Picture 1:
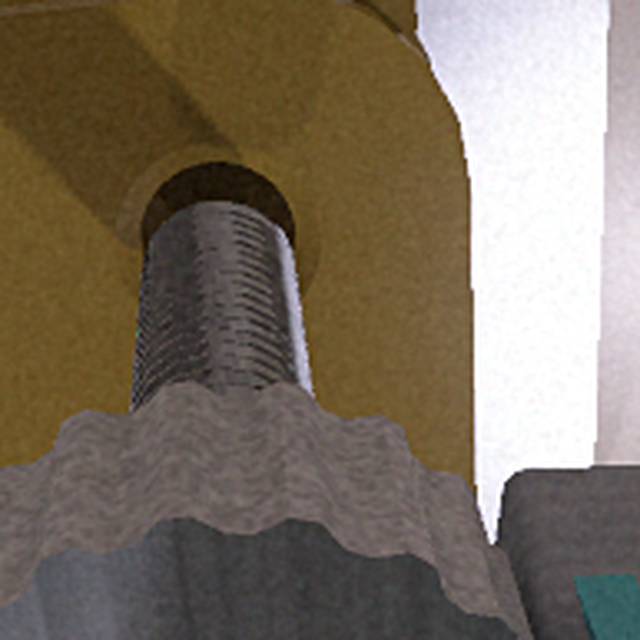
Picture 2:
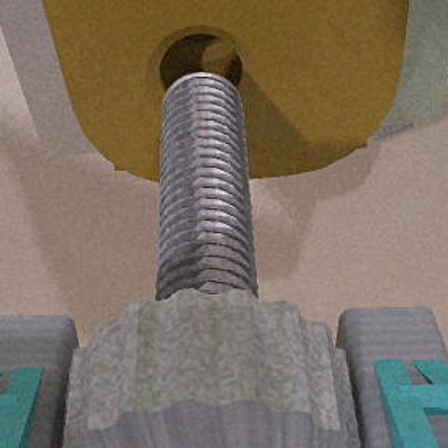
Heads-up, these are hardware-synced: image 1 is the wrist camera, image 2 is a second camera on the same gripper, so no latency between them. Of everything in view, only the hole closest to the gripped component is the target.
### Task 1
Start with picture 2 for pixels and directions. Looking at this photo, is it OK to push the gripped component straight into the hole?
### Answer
Yes. It's lined up and straight, so push it straight in.
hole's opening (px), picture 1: [218, 245]
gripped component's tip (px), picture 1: [218, 272]
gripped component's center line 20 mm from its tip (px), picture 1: [220, 386]
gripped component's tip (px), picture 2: [202, 107]
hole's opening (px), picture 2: [201, 79]
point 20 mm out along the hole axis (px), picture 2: [203, 164]
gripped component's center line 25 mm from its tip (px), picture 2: [205, 225]
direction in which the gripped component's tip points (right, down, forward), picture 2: [-0.02, -0.81, 0.59]
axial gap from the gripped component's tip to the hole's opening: 7 mm
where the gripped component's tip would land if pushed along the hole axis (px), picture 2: [201, 81]
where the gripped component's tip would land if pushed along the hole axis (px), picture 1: [217, 241]

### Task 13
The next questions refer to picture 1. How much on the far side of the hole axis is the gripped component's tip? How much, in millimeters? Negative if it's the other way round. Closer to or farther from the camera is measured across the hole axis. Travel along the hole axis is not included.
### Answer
0

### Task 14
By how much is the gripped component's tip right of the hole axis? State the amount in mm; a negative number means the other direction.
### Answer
0
